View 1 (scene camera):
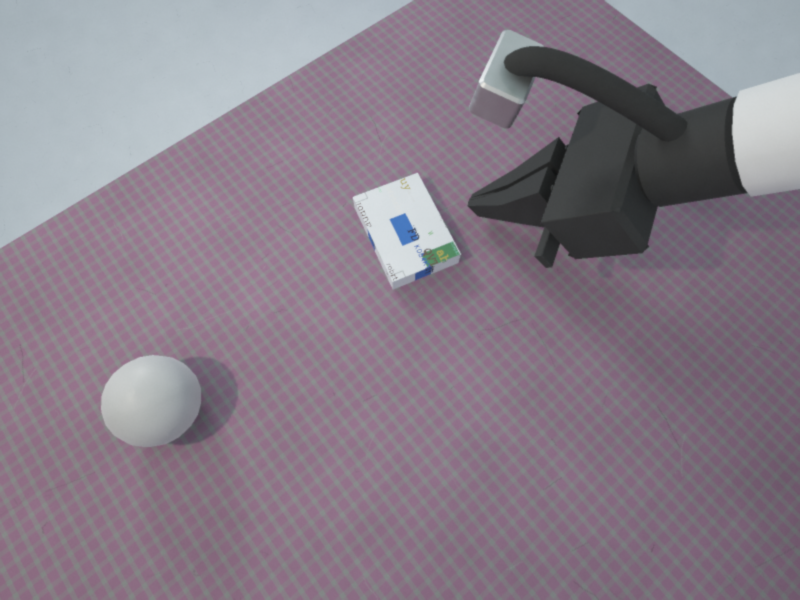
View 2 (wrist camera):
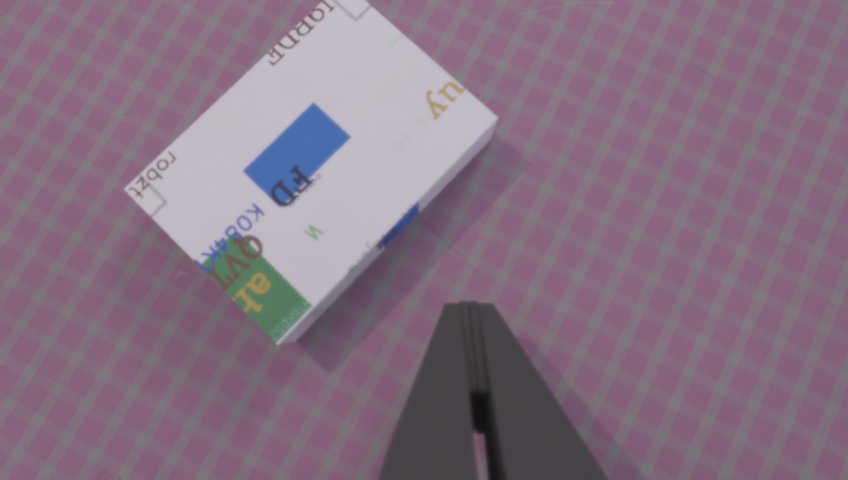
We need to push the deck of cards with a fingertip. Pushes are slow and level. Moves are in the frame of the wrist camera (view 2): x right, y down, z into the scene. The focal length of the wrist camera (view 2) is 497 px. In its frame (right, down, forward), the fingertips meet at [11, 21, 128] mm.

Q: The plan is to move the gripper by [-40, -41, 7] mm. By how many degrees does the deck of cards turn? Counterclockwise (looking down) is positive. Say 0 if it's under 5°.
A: 0

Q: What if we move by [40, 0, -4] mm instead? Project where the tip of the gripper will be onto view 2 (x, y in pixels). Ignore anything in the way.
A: [630, 323]
